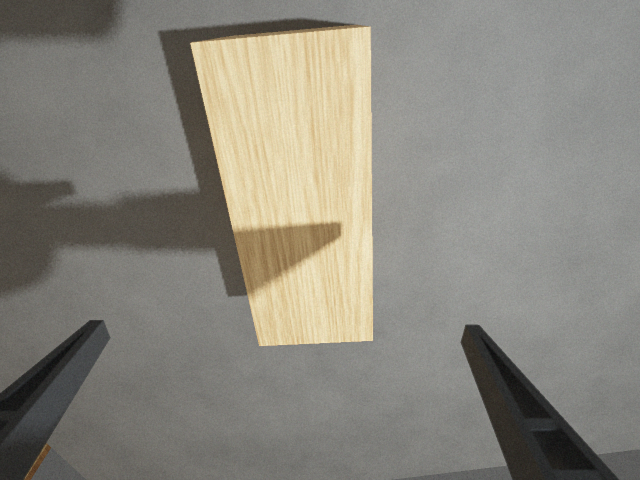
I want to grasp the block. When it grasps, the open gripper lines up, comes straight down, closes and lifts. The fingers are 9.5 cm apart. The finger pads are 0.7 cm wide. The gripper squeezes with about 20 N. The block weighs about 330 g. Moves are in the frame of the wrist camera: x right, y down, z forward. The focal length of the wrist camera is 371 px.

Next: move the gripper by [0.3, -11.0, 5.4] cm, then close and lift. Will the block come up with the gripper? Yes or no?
Yes

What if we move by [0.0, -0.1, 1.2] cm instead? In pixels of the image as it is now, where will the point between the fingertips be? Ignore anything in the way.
[288, 317]

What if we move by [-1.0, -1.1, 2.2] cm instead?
[259, 282]

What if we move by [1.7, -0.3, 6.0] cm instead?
[338, 290]

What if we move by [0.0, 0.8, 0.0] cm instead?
[284, 361]
